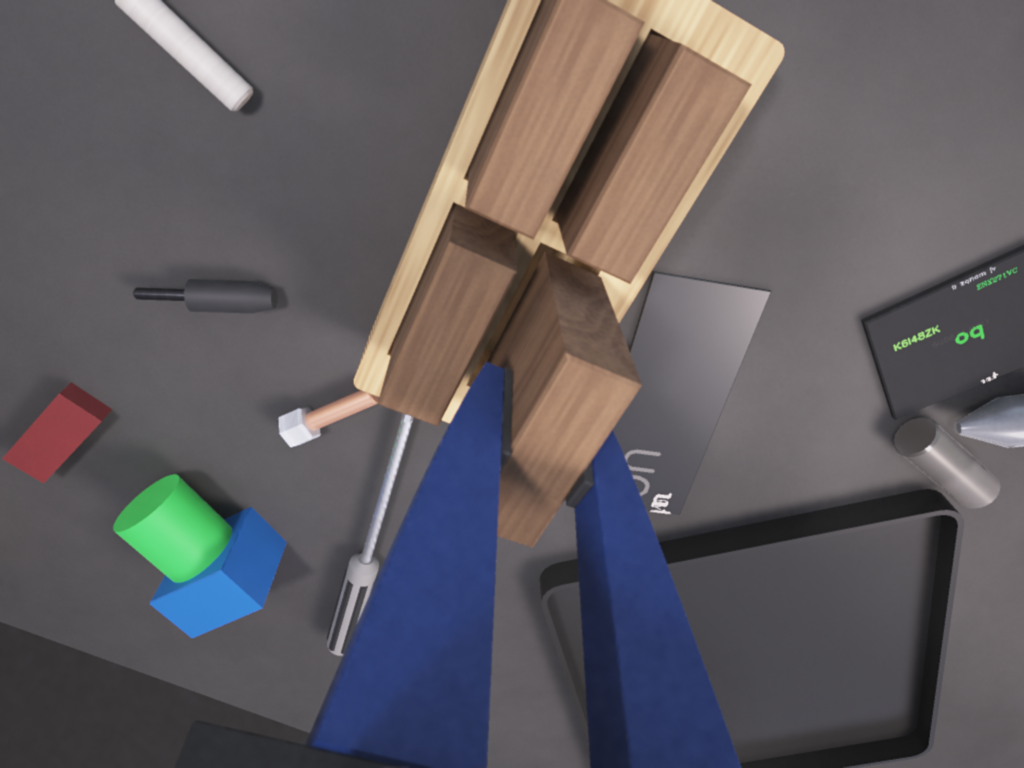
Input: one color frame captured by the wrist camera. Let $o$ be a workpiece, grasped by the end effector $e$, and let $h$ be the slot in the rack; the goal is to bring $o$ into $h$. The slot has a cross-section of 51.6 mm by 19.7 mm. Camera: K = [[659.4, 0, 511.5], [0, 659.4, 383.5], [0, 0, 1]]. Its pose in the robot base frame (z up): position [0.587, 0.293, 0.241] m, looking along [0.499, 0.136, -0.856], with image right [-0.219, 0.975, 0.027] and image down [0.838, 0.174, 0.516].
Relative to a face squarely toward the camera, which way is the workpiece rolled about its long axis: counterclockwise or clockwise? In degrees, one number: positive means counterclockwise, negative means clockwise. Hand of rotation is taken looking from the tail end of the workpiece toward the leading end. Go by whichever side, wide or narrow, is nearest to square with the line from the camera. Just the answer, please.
-33

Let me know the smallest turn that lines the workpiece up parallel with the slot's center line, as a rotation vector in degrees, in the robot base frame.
[0, 0, 0]

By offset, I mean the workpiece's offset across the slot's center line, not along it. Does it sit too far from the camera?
No.

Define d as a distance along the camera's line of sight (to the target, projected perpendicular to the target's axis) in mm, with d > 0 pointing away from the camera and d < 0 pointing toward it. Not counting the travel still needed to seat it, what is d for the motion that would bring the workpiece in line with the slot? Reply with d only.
0.9

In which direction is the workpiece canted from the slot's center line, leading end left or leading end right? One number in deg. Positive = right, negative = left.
0

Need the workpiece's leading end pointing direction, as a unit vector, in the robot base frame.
[0.00, 0.00, -1.00]

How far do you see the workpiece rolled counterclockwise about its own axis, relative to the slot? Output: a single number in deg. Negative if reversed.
0
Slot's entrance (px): (530, 330)
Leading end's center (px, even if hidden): (532, 336)
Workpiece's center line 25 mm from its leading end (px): (538, 379)
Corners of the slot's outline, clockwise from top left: (540, 241), (601, 270), (522, 407), (466, 385)
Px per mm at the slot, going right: 3.3
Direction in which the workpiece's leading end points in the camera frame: [-0.03, -0.52, 0.86]
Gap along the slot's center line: 0.55 cm
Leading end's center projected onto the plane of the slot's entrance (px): (531, 327)
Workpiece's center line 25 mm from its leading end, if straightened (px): (538, 379)
